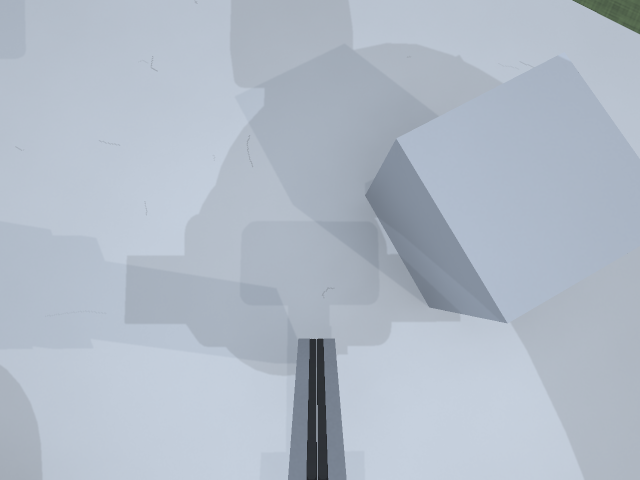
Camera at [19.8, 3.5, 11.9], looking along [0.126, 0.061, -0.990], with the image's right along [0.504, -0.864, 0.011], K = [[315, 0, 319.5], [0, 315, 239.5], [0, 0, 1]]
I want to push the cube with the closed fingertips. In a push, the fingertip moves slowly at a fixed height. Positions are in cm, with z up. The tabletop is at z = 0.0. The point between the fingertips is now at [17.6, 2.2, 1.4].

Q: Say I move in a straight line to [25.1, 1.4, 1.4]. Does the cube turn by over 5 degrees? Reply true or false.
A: true

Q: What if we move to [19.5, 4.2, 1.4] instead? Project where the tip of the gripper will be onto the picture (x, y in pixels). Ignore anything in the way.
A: [293, 282]

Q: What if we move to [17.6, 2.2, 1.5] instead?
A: [316, 365]

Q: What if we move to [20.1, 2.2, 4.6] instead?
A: [370, 303]

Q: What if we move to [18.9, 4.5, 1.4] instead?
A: [276, 293]
